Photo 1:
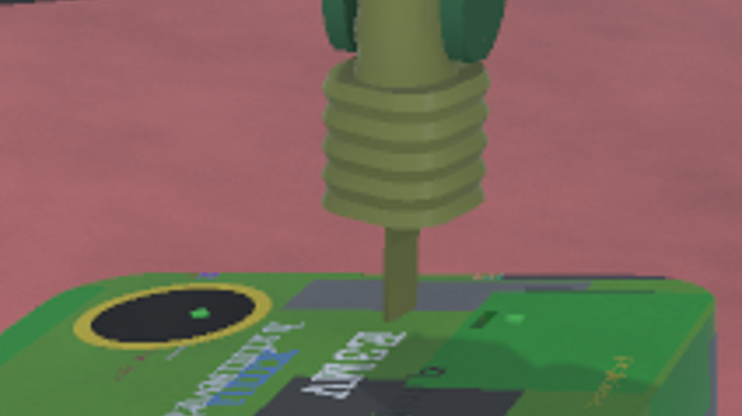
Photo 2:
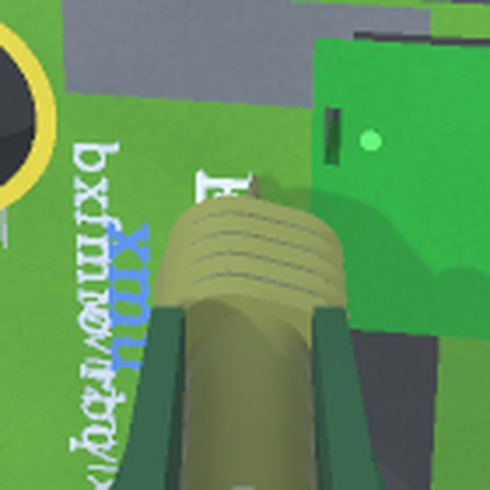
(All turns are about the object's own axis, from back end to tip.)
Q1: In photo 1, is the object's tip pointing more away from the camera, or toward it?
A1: away
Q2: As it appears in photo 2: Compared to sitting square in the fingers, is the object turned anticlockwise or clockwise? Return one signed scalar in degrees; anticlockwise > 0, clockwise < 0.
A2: -16
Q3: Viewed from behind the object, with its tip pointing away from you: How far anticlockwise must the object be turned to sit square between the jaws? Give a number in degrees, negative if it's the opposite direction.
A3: +16
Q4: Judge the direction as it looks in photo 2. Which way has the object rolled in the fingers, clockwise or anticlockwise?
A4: clockwise
